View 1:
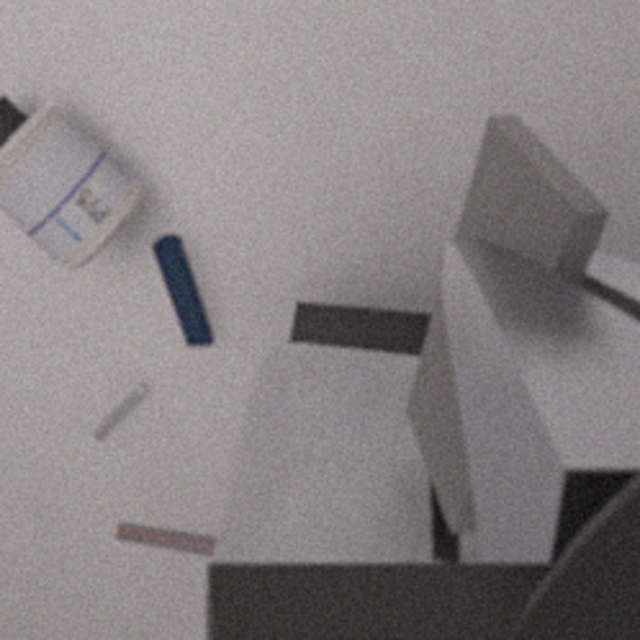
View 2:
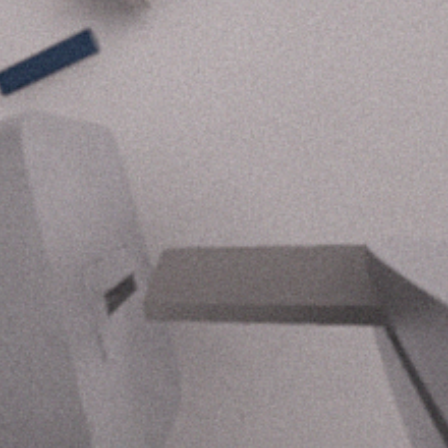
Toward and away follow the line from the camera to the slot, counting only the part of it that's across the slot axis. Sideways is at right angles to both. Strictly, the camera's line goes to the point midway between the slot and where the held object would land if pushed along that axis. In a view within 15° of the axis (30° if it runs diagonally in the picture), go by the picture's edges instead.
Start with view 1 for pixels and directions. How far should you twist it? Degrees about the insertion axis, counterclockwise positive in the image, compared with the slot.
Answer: -18.8

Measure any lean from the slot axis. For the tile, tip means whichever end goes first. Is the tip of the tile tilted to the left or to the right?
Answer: The tip is tilted to the left.

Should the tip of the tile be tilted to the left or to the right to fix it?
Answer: The tip should be tilted to the right.

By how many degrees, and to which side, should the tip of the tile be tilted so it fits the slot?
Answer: 12.0° to the right

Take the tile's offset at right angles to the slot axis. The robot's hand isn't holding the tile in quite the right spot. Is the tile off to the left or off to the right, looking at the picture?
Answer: It's off to the left.
